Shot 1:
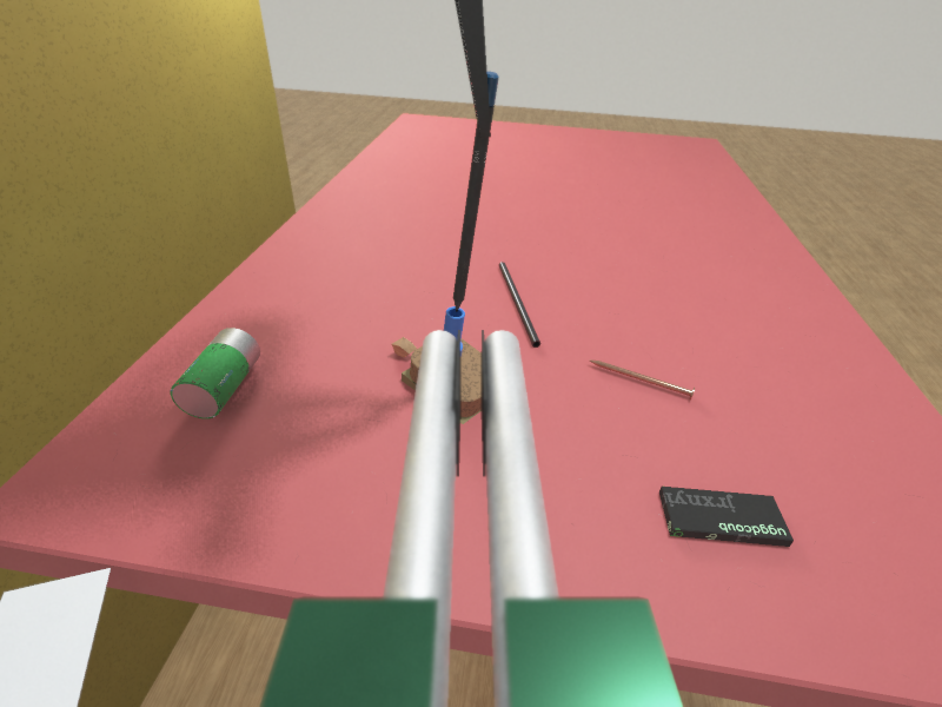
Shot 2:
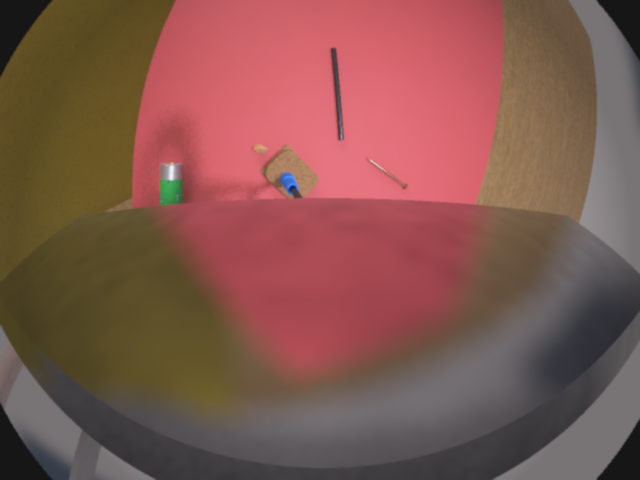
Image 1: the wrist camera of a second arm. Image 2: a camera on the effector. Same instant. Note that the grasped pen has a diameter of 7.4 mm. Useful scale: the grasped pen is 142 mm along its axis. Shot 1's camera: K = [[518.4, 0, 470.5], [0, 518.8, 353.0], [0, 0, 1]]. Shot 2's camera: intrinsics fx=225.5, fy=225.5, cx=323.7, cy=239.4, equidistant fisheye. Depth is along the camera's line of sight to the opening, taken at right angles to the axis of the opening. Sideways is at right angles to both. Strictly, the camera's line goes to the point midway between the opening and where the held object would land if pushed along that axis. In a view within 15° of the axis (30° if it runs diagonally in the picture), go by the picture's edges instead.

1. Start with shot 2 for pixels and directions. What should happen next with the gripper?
Move the grasped pen 0.6 mm left. Then push it straight in.
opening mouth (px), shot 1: (455, 312)
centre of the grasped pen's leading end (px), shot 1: (456, 312)
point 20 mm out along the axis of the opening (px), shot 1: (459, 287)
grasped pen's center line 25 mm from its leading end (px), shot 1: (461, 280)
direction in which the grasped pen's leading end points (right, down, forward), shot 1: [-0.13, 0.73, 0.67]
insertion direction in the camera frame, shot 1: [-0.13, 0.73, 0.67]
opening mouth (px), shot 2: (292, 189)
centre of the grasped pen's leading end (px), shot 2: (293, 189)
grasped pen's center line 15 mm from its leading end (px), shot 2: (295, 193)
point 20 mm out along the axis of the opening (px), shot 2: (295, 194)
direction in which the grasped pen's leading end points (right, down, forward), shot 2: [-0.28, -0.47, 0.84]
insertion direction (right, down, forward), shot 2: [-0.28, -0.47, 0.84]
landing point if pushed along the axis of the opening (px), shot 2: (293, 189)
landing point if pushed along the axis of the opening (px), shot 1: (456, 312)
